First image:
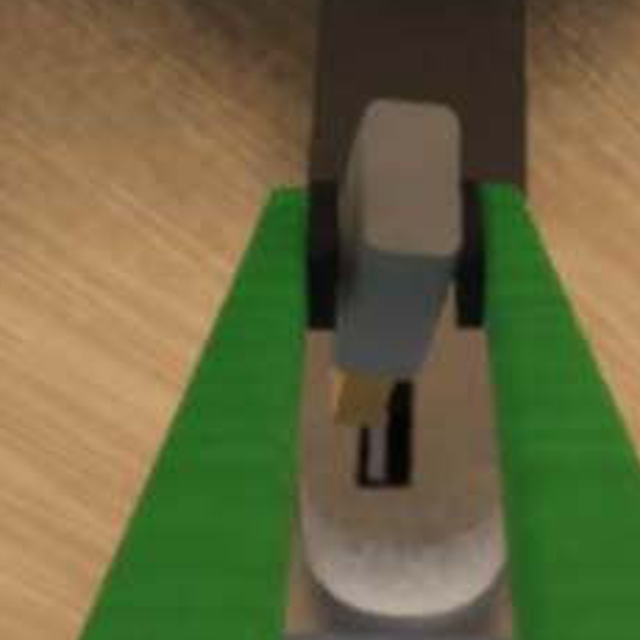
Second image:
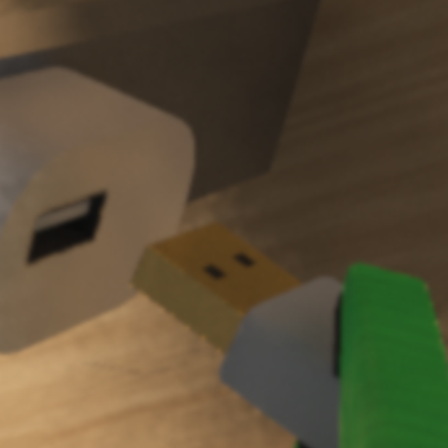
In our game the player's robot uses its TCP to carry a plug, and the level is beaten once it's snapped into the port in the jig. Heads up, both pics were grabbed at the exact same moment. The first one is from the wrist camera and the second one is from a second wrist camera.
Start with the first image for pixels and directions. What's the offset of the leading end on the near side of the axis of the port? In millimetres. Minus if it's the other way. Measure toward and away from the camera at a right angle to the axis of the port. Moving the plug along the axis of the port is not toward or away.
0.6
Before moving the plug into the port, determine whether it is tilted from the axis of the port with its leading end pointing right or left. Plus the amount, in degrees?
Left, 9 degrees
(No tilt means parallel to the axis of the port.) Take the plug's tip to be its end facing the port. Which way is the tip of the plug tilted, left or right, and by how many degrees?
Left, 9 degrees
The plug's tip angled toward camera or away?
away
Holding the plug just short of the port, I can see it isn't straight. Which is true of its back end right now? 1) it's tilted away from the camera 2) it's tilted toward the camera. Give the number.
2
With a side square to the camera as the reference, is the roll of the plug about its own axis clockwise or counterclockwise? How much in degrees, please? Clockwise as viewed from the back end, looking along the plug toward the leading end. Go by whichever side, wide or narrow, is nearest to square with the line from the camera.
Counterclockwise, 13 degrees
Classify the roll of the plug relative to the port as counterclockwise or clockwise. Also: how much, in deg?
Counterclockwise, 2 degrees
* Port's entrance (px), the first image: (386, 432)
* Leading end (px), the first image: (355, 370)
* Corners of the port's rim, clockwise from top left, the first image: (362, 379), (414, 380), (410, 487), (357, 486)
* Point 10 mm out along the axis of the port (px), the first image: (385, 374)
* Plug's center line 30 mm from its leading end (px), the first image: (410, 183)
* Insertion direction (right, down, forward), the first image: [-0.01, 0.57, 0.82]
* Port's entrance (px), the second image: (66, 227)
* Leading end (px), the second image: (173, 251)
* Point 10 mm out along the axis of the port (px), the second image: (156, 269)
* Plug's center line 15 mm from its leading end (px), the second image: (298, 343)
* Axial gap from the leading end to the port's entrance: 11.5 mm
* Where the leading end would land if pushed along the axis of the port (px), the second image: (69, 202)
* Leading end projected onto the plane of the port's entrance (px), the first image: (358, 438)
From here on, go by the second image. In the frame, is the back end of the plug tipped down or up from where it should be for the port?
down
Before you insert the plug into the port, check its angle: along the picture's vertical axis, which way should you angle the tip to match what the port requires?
Down
